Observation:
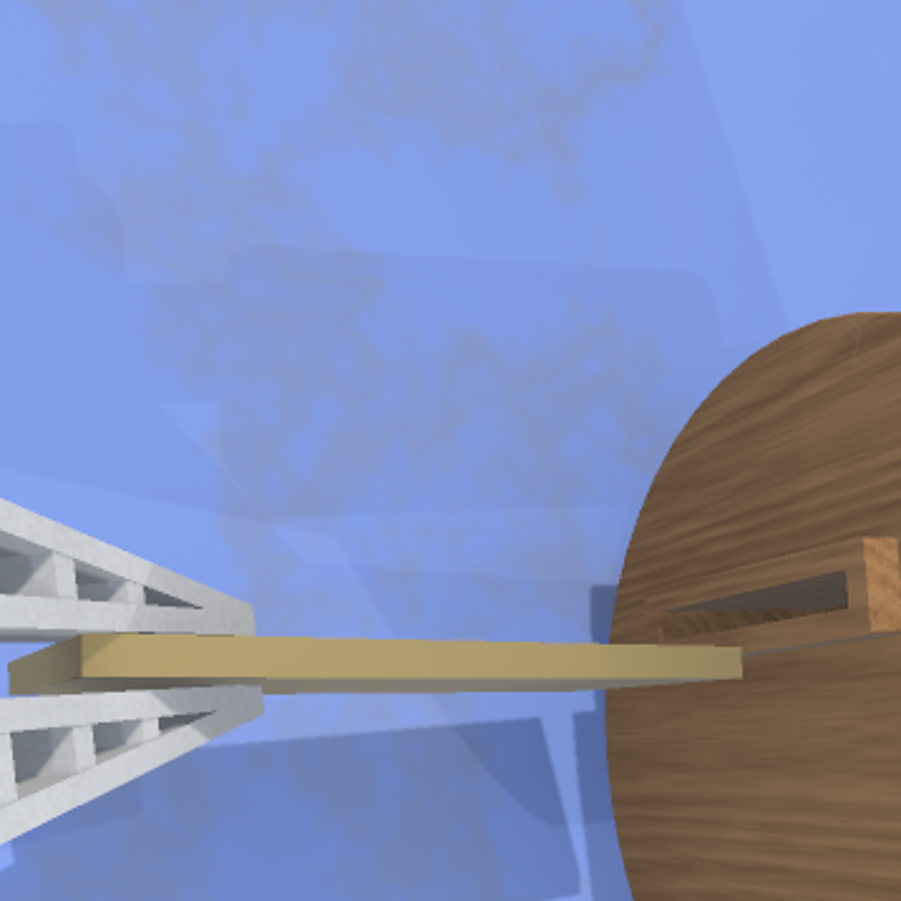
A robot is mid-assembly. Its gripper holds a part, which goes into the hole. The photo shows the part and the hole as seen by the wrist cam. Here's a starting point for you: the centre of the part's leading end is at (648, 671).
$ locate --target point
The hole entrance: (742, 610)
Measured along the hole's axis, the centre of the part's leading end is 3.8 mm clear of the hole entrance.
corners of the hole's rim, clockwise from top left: (658, 611), (845, 569), (848, 608), (660, 642)
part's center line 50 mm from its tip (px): (323, 669)
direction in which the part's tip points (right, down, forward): [0.80, 0.00, 0.60]
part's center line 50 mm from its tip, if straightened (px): (311, 688)
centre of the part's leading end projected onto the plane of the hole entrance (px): (669, 670)

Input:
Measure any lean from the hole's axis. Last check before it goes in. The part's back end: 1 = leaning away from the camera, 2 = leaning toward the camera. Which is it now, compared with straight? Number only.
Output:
2

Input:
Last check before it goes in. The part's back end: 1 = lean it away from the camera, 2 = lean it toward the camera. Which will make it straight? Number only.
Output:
1

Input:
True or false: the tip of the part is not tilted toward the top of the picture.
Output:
True

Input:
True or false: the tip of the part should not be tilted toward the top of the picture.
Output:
False

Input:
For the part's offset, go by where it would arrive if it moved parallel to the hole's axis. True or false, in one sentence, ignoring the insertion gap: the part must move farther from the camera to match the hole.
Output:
False, it must not move farther from the camera.

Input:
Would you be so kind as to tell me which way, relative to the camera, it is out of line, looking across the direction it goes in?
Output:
Away from the camera
